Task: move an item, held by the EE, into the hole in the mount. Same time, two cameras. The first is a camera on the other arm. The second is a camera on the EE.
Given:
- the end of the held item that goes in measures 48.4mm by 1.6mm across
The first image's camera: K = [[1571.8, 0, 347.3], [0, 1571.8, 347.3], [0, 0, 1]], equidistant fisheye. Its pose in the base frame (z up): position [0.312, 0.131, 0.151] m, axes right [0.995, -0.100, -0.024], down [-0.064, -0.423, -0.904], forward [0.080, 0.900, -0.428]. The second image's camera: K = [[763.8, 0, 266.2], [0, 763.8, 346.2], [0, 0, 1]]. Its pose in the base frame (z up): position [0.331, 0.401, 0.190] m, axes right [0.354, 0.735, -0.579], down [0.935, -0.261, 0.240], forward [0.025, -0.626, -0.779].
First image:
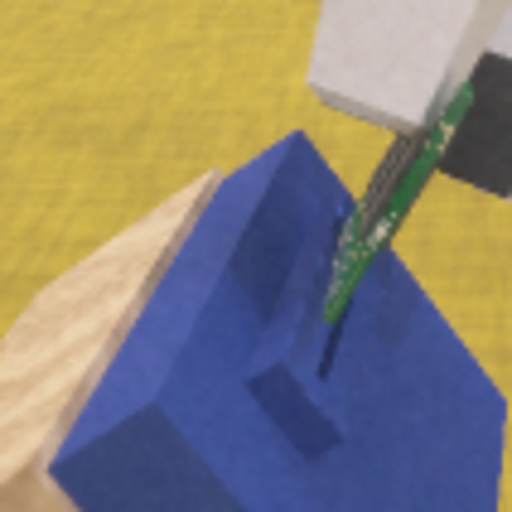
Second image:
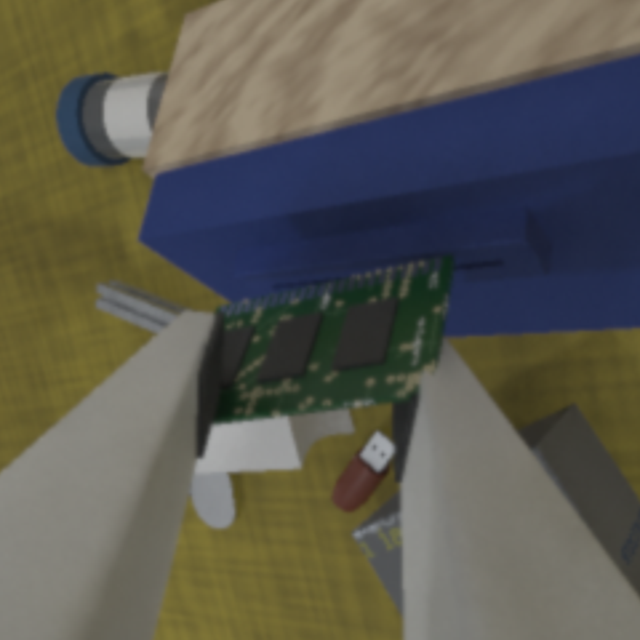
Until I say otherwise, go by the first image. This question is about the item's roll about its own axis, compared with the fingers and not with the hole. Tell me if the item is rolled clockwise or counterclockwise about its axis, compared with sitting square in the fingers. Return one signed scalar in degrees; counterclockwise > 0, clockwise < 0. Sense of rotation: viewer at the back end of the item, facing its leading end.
30

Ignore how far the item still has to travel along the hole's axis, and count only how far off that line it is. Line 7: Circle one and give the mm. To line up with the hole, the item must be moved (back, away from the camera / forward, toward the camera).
Back, away from the camera, 7.8 mm

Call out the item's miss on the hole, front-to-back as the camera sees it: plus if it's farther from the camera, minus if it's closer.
-7.8 mm

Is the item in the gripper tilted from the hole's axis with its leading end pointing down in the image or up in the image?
down

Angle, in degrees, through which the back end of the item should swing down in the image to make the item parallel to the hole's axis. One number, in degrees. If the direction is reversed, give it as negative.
25
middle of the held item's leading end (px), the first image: [337, 271]
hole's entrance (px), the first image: [346, 301]
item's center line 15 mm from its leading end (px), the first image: [396, 177]
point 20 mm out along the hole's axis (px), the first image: [464, 226]
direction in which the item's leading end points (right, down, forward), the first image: [-0.51, 0.81, 0.28]
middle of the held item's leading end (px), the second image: [326, 285]
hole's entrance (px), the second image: [376, 276]
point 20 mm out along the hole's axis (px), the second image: [359, 376]
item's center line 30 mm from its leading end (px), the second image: [286, 405]
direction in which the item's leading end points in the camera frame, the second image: [0.26, -0.69, 0.67]
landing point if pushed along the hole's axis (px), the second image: [330, 265]
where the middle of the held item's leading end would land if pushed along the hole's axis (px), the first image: [314, 287]

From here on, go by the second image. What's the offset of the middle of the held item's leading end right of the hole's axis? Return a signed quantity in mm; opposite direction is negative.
-8.7

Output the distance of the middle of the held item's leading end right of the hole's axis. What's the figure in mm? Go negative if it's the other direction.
-8.7

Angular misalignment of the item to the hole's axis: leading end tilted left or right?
right
